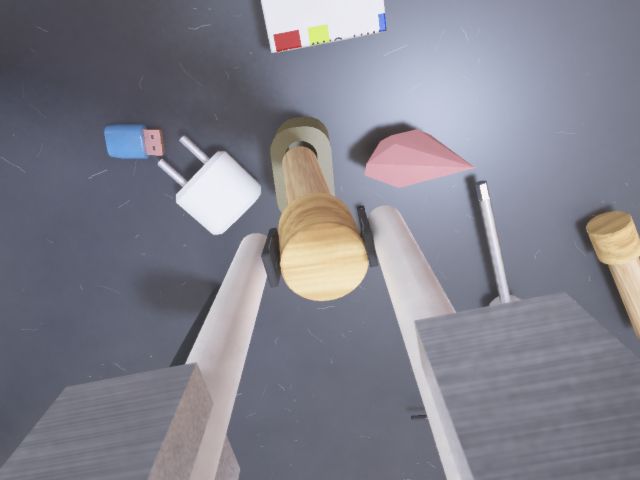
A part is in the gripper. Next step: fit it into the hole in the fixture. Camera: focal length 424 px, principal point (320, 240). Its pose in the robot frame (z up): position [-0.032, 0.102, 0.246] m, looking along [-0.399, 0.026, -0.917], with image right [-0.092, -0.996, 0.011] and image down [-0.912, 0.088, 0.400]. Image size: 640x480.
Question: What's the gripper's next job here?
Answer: Swing the part's rear end 5.8° to the left and 2.7° toward the top of the picture, pivoting on its tip. Move the part 1.0 mm toward the bottom of the picture. Then push it straight in.
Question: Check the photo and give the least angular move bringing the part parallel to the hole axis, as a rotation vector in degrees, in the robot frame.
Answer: [-6, 3, 0]
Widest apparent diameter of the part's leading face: 27 px
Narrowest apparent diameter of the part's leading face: 26 px
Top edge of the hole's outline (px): (300, 140)
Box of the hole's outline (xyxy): [284, 140, 317, 173]
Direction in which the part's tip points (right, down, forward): [-0.11, -0.44, 0.89]
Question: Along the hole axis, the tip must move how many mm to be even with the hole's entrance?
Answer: Unclear when looking along the axis: about 0 to 23 mm. A side view would help.
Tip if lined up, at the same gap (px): (300, 164)
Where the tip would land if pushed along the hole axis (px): (300, 155)
